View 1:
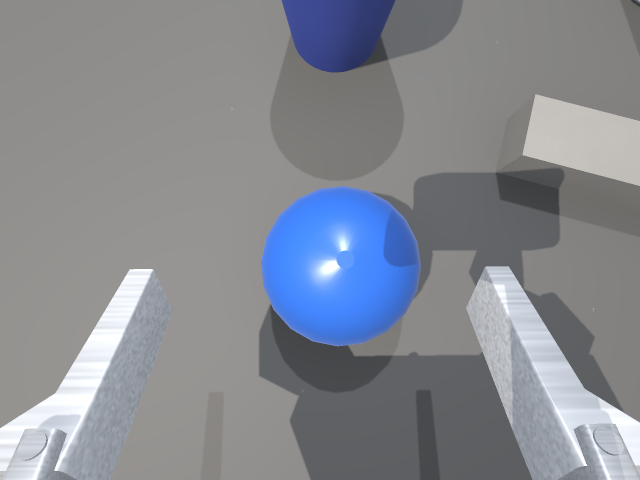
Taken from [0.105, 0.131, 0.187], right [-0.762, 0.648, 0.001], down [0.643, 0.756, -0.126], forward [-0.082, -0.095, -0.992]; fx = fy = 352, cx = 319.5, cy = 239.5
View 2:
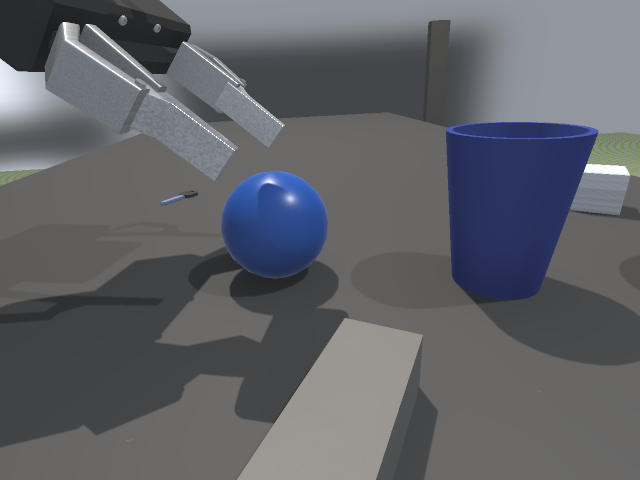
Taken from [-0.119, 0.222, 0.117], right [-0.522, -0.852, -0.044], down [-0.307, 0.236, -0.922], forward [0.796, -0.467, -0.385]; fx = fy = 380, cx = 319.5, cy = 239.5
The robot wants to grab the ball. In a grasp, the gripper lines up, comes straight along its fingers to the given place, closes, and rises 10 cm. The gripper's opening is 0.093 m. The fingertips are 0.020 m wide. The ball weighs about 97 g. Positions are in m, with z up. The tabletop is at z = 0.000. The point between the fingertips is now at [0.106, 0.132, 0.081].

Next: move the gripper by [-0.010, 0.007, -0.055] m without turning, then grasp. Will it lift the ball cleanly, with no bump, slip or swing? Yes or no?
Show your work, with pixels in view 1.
Open fingertips: [244, 287] and [448, 285]
Their height above the table: 0.026 m
Way in: clear.
The fingers overlap it by 0.032 m from their tips.
Width at the pads: 0.066 m
Once gripped, the pads press on it about 10° from head-on.
Weight: about 97 g
Center of mass: [339, 265]
The pads can hold that.
Answer: Yes

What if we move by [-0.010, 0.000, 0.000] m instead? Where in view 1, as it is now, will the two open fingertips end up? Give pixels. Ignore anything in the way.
[190, 269] and [498, 267]

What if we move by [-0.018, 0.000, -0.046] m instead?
[244, 262] and [459, 260]

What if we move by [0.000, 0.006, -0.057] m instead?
[226, 298] and [429, 297]

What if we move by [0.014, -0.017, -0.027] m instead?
[140, 279] and [387, 277]

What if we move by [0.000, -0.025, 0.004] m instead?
[106, 226] and [421, 223]

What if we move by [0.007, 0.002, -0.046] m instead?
[199, 303] and [418, 301]
